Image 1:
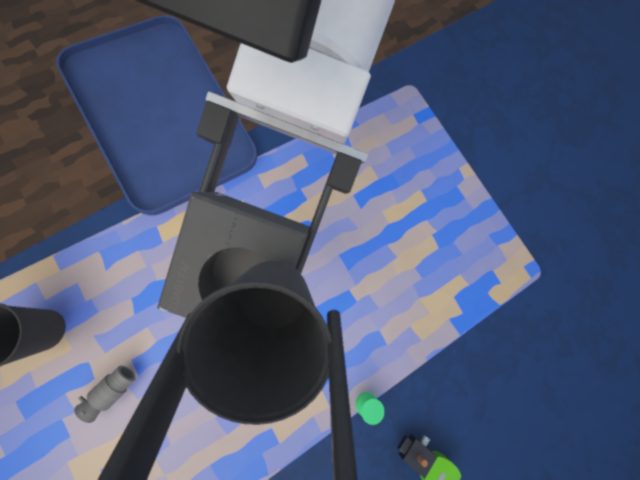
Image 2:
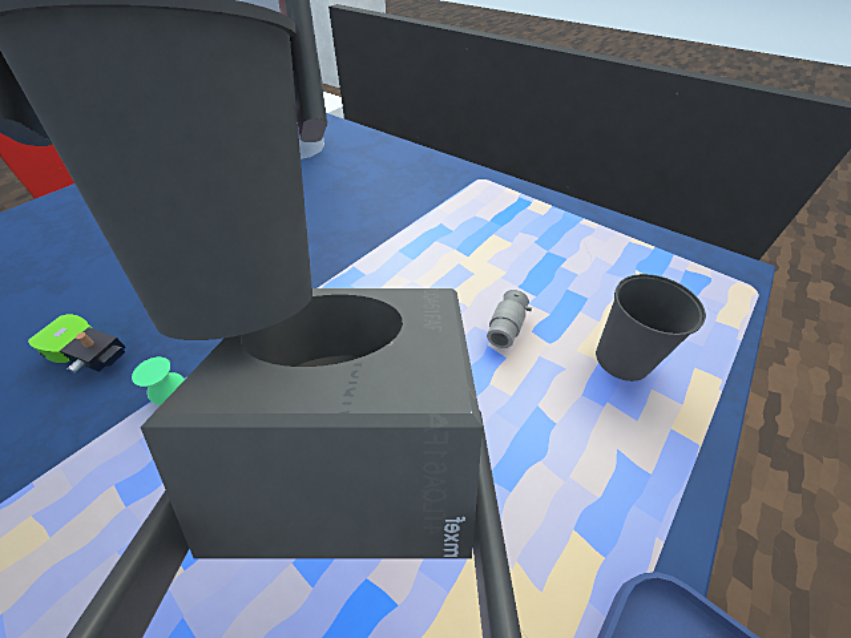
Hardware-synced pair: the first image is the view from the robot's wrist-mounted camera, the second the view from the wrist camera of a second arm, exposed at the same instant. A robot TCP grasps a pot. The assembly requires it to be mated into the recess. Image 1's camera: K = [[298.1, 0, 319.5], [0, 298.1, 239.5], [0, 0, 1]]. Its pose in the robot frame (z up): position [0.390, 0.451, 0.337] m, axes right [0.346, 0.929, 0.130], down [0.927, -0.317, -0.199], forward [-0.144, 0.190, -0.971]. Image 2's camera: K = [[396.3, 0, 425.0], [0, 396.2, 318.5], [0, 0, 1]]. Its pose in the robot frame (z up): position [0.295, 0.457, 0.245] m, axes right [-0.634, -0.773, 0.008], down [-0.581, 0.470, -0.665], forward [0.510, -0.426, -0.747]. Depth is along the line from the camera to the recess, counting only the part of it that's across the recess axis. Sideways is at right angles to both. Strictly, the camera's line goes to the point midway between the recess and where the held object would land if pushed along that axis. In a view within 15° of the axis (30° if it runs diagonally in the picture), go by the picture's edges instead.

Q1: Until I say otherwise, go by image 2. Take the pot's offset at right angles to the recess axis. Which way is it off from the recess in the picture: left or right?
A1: Left
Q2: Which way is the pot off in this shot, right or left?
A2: It's off to the left.
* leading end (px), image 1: [272, 295]
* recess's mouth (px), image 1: [237, 285]
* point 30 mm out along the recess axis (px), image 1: [221, 305]
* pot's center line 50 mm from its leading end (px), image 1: [260, 339]
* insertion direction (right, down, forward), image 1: [-0.01, -0.17, 0.99]
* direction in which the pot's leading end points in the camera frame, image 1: [-0.06, -0.16, 0.98]
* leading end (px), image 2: [238, 303]
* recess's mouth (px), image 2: [324, 324]
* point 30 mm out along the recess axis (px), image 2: [311, 222]
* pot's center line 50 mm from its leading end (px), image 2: [177, 95]
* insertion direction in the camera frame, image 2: [0.00, 0.90, 0.44]
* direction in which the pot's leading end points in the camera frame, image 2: [0.05, 0.89, 0.46]
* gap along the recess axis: 9.0 mm
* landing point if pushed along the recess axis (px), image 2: [245, 332]
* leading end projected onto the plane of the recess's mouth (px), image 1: [275, 290]
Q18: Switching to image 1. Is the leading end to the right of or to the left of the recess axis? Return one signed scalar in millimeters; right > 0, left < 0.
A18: +21.9
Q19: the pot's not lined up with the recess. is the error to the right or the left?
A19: to the right
